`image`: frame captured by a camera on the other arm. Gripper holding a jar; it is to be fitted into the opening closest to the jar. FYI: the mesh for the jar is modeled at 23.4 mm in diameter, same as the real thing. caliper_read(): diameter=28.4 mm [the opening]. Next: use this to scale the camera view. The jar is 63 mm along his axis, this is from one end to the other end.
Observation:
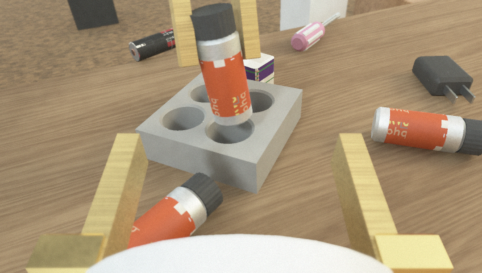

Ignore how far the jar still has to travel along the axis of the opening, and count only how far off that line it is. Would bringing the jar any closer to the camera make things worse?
Yes
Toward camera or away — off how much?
3 mm toward the camera.
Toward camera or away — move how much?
3 mm away from the camera.
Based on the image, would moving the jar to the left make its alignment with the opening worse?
No
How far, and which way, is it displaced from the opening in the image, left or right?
3 mm right
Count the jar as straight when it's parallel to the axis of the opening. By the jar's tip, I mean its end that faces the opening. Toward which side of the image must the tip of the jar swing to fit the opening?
Left
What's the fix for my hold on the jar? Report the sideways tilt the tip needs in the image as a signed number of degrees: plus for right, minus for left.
-7°
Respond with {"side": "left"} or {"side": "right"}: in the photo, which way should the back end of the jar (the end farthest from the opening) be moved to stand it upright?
{"side": "right"}
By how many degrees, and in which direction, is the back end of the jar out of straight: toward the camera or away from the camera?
4°, away from the camera
